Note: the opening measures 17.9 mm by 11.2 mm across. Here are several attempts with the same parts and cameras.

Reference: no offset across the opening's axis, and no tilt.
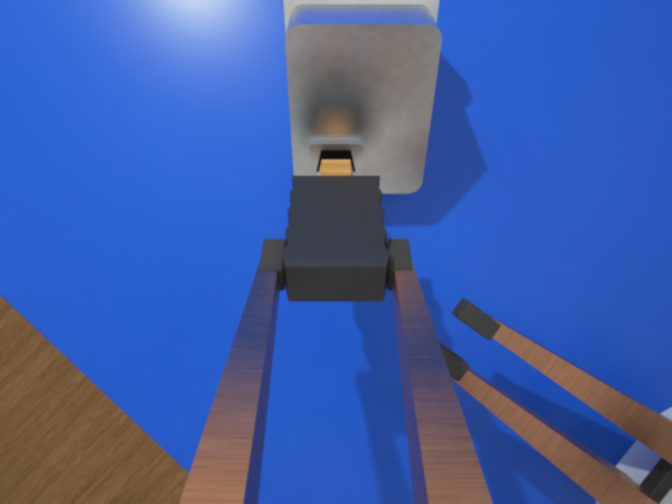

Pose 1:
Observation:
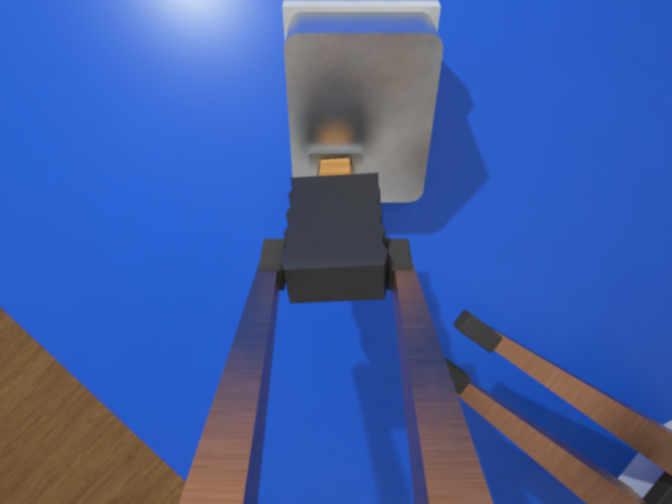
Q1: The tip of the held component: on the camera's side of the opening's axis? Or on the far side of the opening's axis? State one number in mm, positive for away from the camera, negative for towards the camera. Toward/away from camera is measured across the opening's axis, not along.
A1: -2
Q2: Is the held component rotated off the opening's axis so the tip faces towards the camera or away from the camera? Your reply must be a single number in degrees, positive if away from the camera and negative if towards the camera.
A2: -0.3
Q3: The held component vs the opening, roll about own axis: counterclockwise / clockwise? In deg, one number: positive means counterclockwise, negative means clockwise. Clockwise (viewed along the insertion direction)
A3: 3.7
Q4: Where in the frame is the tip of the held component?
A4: (335, 168)

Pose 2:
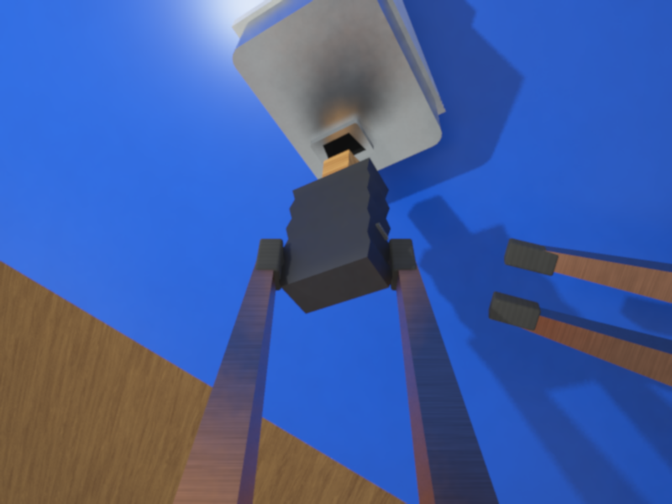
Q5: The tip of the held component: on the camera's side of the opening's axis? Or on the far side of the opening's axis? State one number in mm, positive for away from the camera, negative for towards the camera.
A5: 3
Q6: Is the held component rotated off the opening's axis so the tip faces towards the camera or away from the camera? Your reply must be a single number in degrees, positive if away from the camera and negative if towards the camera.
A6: 0.0
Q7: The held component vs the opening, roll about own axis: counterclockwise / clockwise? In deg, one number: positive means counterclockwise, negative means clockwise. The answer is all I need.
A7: -1.5
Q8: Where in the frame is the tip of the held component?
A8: (341, 163)

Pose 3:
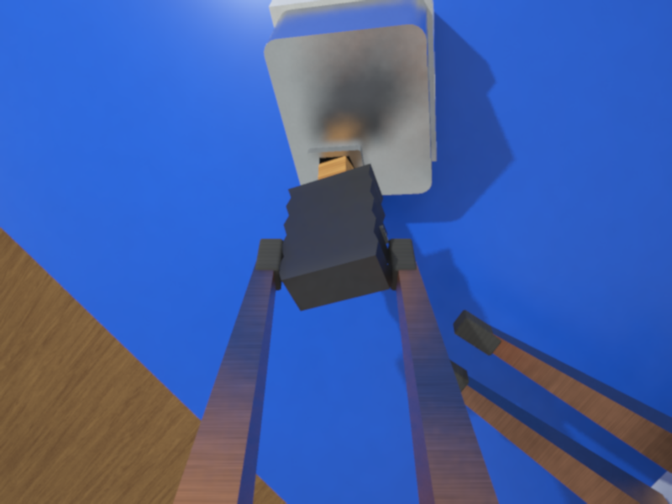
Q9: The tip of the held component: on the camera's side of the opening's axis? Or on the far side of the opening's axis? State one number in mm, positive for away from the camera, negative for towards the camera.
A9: 0
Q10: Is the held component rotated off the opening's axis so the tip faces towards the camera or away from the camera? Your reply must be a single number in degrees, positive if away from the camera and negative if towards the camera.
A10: 7.5
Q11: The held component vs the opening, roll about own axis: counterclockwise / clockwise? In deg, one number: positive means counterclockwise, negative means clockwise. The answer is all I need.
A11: 10.8
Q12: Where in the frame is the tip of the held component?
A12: (336, 169)

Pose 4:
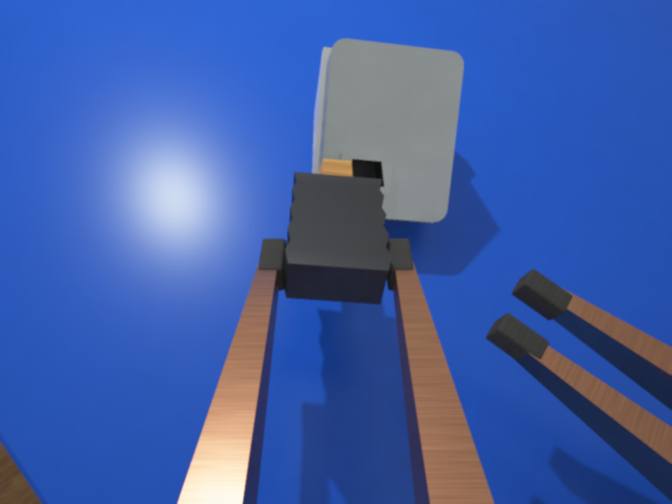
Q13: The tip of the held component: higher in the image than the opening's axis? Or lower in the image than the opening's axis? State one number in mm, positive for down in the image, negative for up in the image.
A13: -1
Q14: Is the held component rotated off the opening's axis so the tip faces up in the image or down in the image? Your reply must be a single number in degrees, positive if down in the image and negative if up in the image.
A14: -33.3
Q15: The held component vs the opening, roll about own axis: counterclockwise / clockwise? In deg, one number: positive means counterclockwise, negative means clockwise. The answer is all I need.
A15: 0.9
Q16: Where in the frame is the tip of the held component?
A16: (336, 169)

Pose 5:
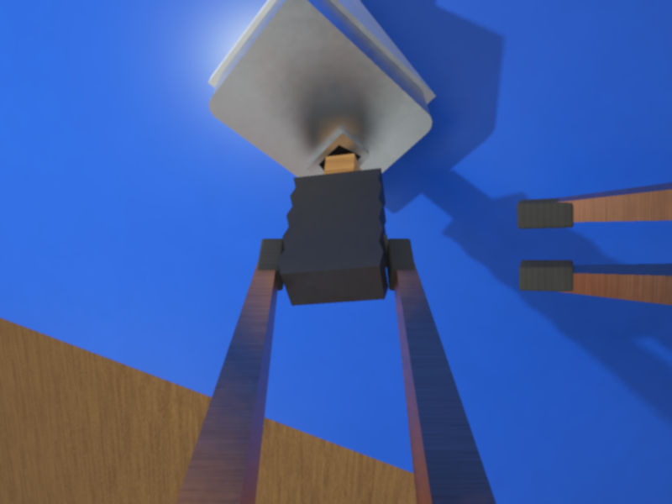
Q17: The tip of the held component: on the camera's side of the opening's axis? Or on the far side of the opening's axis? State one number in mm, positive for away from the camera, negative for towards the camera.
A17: 0
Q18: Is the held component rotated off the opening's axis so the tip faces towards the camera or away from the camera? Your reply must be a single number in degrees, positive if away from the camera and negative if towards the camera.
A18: -2.8
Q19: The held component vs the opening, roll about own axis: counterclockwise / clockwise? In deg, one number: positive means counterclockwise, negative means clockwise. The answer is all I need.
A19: -38.6
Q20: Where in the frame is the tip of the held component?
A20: (342, 164)
